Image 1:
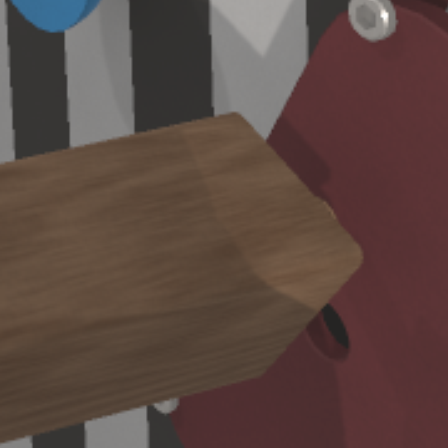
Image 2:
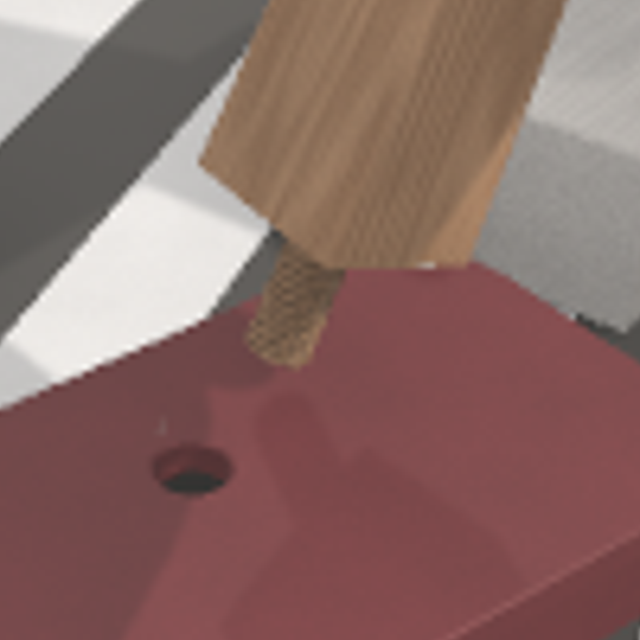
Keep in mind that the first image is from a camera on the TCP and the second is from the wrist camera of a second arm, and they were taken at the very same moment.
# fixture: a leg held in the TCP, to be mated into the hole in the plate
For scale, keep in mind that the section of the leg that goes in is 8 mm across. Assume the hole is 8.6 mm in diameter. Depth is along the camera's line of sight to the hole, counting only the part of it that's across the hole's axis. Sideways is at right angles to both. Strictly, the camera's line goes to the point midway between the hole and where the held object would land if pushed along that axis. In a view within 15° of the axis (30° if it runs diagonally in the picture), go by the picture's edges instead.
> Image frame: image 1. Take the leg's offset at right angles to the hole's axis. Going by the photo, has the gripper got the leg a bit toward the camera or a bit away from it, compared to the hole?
A bit toward the camera, 14 mm.
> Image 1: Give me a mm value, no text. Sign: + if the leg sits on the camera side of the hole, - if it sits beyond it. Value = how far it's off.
14
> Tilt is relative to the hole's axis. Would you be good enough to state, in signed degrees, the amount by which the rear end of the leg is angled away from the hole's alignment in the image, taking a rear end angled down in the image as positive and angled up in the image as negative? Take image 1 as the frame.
-4°
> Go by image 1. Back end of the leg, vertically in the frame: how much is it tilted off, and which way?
4°, up
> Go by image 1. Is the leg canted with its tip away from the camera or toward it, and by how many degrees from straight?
Tip away from the camera, 21°
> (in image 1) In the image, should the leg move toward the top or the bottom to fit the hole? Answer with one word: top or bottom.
bottom
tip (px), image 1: [313, 224]
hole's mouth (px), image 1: [323, 329]
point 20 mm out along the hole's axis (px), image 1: [218, 380]
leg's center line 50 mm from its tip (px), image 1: [85, 279]
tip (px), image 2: [276, 350]
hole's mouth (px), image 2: [192, 467]
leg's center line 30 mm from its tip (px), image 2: [375, 112]
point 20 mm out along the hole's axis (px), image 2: [195, 318]
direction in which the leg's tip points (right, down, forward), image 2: [-0.33, 0.81, 0.48]
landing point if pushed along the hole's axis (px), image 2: [275, 378]
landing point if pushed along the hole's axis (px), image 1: [334, 215]
